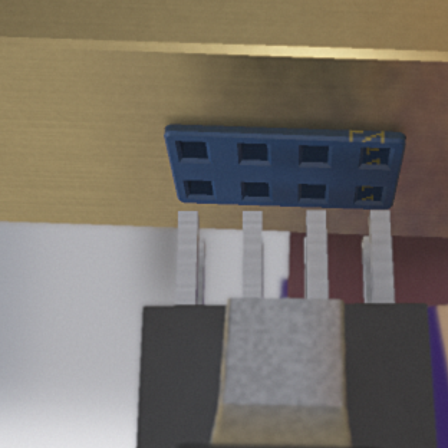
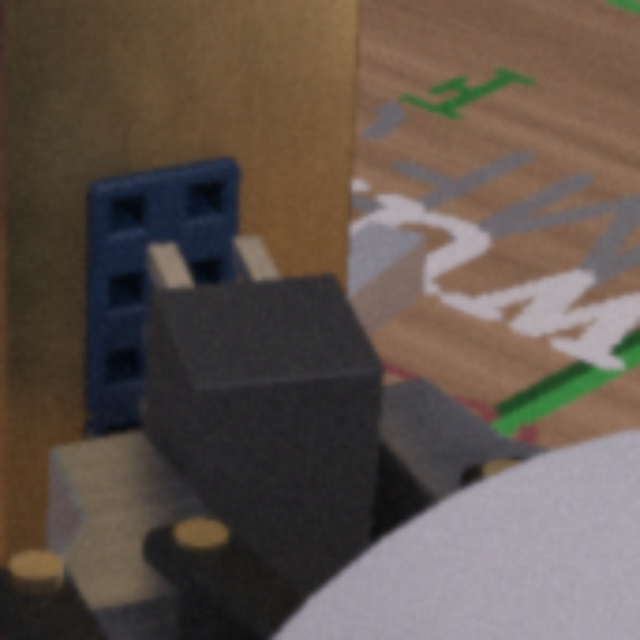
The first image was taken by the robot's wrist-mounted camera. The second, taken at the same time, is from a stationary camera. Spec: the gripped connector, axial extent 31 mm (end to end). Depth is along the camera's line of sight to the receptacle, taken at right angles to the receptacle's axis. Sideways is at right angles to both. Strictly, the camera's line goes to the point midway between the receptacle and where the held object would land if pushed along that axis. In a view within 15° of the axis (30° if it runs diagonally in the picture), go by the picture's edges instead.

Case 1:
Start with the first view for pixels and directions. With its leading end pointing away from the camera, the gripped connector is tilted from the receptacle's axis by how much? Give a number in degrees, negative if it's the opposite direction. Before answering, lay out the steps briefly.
If it were straight, the gripped connector would be seen about 56° from end-on
It's seen about 65° from end-on
Its tail end leans 65 - 56 = 9° away from the camera, so its leading end points toward the camera
Final answer: -9
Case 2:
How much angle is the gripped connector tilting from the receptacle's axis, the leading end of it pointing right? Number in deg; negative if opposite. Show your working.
Leading end at (284, 228)
10 mm back along its center line: (284, 299)
If it were straight, that would be at (280, 294)
The difference has a component of 4.4 px right
At about 7.89 px/mm, that's 4.4 / 7.89 = 0.6 mm
Its tail end leans asin(0.6 / 10) = 3° that way, so its leading end points left
Final answer: -3
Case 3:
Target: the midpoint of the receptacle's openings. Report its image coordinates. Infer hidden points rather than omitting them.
(284, 175)
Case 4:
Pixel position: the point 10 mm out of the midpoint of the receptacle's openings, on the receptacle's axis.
(281, 236)
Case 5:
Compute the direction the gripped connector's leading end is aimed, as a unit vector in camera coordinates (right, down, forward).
[-0.01, -0.96, 0.29]
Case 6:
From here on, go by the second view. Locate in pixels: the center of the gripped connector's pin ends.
(196, 365)
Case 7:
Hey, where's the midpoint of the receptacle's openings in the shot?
(165, 324)
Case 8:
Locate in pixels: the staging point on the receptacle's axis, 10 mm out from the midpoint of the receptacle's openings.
(207, 369)
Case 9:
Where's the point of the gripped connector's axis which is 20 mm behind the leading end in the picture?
(249, 476)
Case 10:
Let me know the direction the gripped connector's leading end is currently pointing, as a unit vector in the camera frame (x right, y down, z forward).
[-0.17, -0.60, 0.78]
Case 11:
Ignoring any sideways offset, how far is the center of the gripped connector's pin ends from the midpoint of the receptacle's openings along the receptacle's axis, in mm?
8.4 mm
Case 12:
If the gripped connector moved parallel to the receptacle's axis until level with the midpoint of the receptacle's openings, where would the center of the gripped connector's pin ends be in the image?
(161, 327)
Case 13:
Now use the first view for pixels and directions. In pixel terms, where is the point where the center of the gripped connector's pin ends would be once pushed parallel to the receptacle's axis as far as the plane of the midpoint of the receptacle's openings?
(286, 176)
